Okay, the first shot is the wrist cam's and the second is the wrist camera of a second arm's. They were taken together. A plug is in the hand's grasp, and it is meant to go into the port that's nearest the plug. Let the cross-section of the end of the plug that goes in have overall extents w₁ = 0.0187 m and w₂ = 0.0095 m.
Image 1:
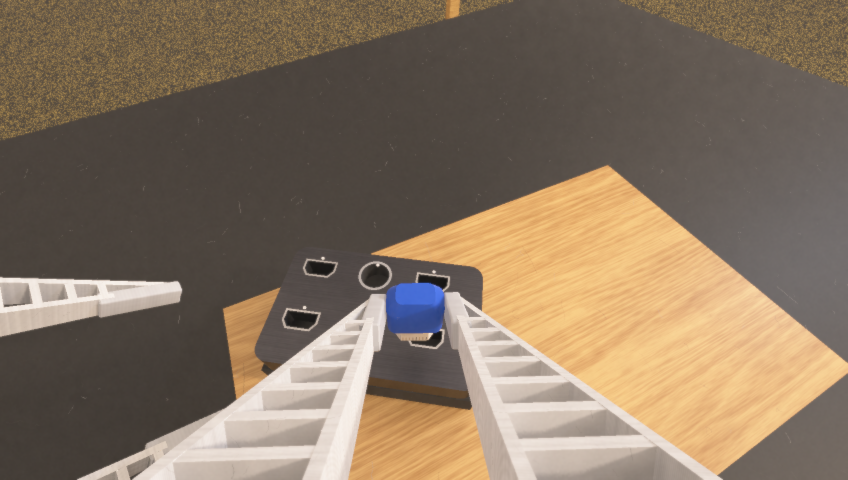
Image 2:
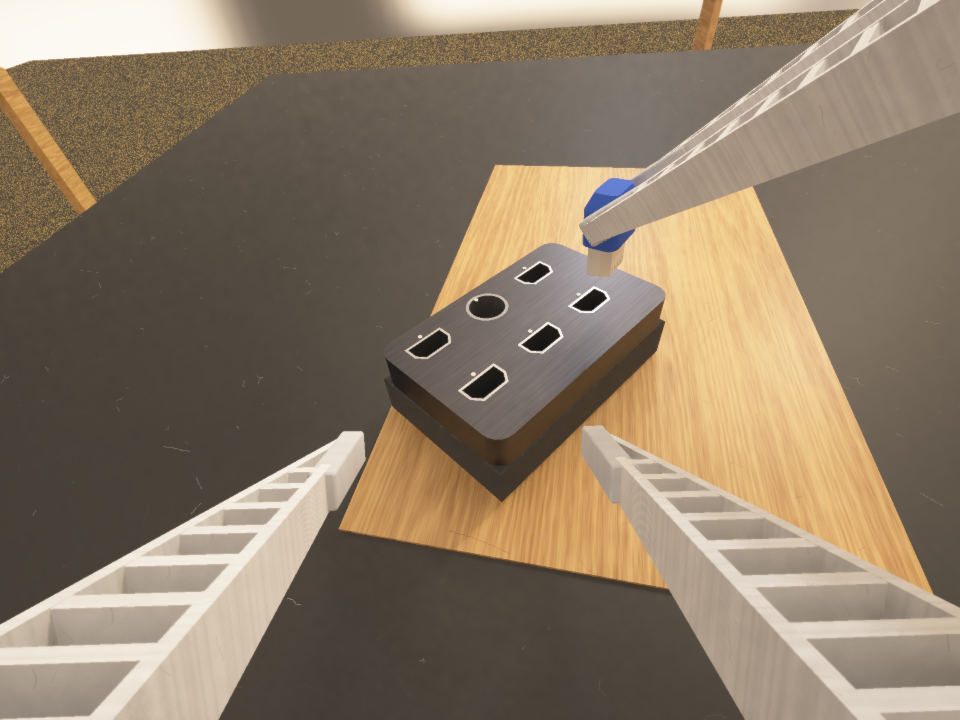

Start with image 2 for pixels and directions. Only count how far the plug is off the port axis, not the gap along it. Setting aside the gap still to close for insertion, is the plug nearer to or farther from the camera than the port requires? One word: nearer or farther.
nearer
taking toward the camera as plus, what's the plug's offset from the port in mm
+8.2 mm
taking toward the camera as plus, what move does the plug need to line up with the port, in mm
-8.2 mm
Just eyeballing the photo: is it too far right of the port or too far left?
It's too far right.
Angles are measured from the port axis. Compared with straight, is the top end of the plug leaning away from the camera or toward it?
Away
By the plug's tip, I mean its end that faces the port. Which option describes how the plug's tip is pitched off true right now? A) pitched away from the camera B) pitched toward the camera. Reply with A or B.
B
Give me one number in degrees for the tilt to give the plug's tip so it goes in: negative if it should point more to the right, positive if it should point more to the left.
+3°
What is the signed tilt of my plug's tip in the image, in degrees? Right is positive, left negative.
3°
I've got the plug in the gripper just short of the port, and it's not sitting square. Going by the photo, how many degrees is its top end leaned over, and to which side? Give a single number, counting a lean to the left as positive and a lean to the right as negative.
3°
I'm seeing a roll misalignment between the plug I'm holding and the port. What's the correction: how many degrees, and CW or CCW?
10° CW
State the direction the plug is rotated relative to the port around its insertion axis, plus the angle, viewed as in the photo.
counterclockwise, 10°
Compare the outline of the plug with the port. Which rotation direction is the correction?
Clockwise
